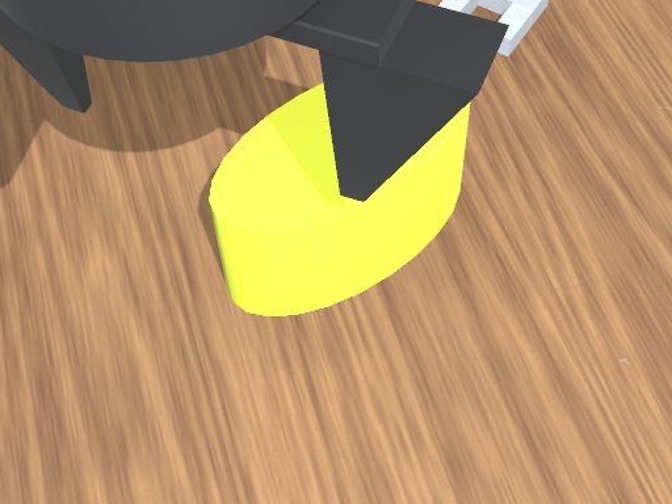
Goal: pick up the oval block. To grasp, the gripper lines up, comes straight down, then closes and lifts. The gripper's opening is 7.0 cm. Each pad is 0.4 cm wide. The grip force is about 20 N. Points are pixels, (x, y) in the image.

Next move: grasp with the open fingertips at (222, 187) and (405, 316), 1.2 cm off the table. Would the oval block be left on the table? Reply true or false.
false
